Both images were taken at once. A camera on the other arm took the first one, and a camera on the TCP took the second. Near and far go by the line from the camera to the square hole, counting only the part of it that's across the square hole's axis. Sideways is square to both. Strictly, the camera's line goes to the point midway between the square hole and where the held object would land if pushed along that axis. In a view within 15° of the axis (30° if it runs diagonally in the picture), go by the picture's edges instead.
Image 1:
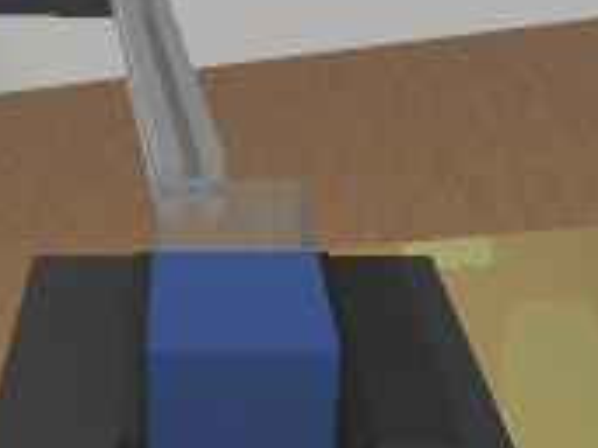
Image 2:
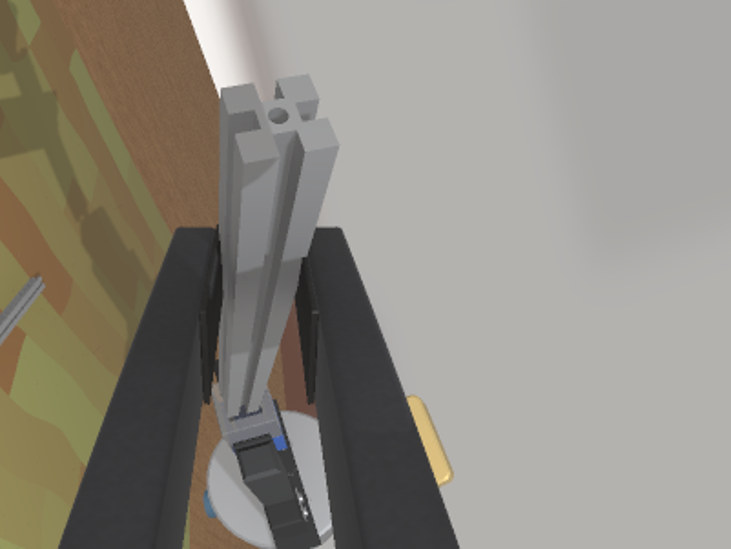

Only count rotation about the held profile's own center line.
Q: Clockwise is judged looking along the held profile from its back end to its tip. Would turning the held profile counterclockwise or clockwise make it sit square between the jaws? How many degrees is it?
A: 15° clockwise
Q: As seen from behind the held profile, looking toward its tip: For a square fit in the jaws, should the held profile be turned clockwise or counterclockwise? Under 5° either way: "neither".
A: clockwise
